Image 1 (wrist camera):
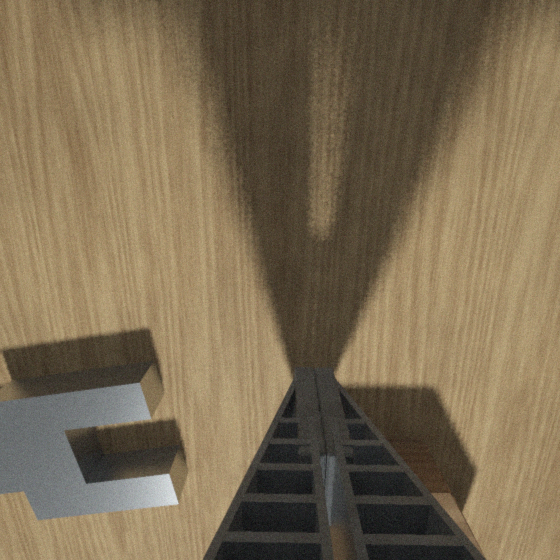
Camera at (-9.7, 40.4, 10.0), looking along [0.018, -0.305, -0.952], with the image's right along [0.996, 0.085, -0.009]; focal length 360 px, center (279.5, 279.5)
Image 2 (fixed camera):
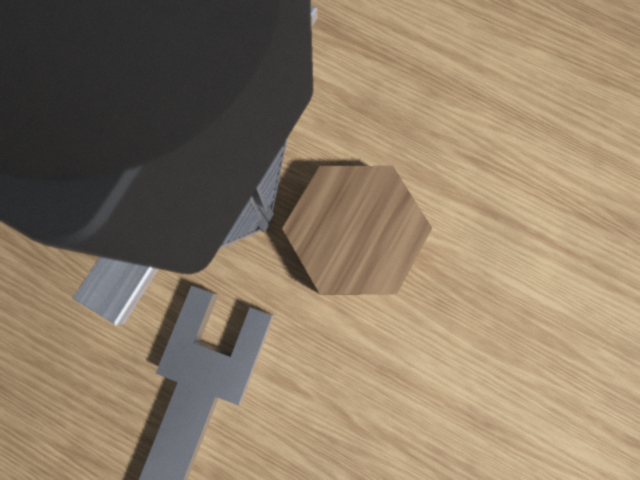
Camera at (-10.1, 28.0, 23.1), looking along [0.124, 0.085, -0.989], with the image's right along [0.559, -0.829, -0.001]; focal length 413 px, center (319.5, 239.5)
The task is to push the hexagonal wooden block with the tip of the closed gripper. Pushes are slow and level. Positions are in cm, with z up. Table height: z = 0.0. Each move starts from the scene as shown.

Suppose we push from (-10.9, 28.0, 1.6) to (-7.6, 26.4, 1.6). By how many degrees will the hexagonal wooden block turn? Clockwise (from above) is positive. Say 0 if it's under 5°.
-26

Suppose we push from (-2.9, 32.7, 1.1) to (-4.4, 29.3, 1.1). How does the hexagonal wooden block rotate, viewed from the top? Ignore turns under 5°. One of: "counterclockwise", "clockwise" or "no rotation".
clockwise

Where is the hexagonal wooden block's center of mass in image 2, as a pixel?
(355, 231)

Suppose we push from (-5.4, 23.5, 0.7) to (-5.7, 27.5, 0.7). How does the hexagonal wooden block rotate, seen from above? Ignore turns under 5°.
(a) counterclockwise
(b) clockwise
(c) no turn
c

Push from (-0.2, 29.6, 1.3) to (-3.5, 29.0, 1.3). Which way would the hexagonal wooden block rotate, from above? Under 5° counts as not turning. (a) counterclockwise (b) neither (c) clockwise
b

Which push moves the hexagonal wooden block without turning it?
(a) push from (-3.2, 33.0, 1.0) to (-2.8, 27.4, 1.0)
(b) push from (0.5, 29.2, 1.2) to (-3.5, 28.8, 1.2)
(b)

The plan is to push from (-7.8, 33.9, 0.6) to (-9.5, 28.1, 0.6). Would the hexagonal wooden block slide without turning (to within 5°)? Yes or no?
No

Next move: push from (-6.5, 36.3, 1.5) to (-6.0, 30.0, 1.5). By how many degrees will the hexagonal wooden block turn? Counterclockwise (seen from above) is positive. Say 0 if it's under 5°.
0
